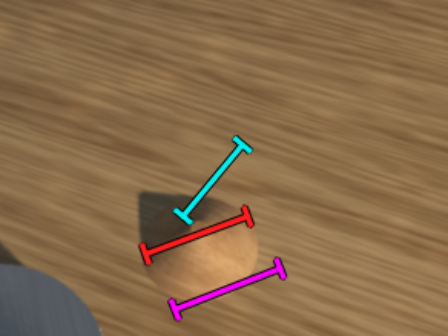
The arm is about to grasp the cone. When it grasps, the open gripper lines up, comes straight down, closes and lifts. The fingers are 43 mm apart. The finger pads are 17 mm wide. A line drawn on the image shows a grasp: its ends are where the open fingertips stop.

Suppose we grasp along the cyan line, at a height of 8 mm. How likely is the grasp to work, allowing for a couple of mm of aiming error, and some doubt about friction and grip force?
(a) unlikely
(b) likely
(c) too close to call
a
